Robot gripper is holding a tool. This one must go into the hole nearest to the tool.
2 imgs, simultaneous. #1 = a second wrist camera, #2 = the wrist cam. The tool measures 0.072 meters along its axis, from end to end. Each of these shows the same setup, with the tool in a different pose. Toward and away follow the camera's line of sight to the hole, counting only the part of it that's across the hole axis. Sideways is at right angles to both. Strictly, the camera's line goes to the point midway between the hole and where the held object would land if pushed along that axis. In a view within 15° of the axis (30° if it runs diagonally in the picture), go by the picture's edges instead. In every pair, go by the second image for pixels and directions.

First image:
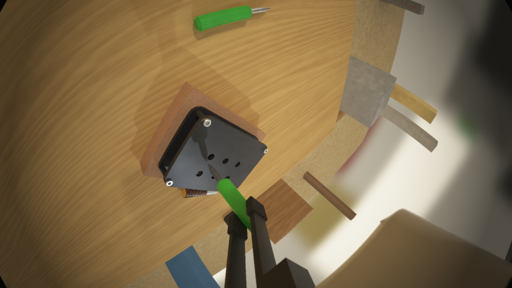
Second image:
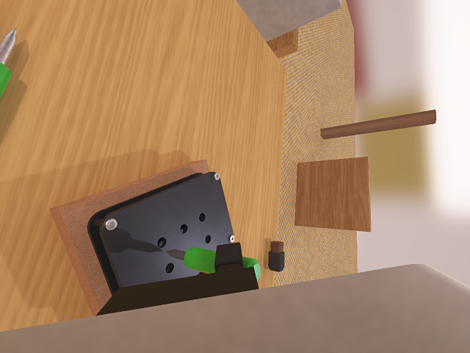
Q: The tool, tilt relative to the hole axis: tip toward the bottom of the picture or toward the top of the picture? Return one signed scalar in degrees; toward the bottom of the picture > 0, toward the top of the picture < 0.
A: 0
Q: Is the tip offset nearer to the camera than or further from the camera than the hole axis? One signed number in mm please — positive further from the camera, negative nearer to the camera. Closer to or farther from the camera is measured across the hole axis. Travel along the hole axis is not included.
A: +4.3

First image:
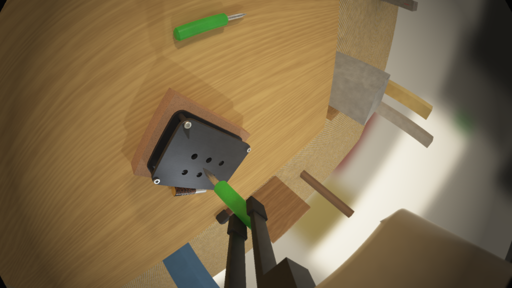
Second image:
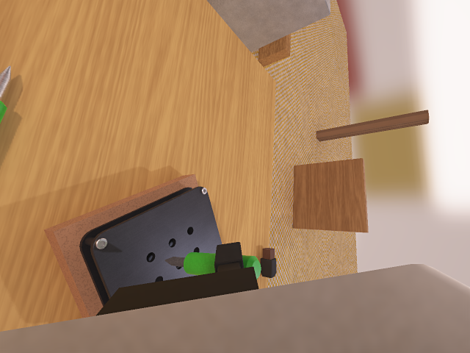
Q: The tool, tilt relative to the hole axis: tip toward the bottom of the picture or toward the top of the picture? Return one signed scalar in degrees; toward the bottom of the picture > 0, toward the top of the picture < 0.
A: +4
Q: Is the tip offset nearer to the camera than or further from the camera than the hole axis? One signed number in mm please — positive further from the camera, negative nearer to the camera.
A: -1.2
